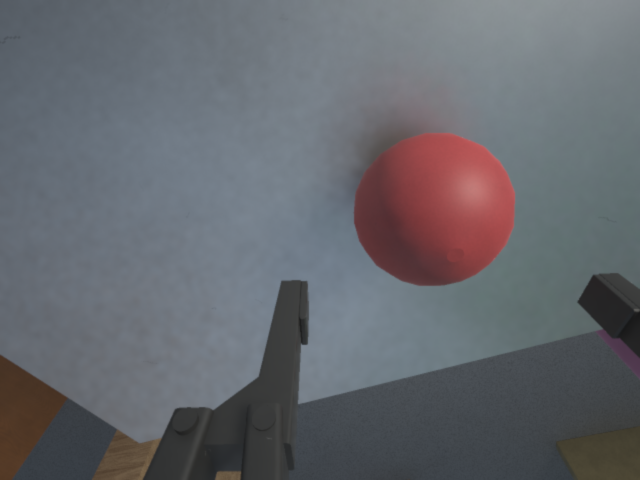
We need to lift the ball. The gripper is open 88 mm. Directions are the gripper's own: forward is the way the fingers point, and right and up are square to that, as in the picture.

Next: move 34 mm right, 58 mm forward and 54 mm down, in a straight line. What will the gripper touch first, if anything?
Nothing
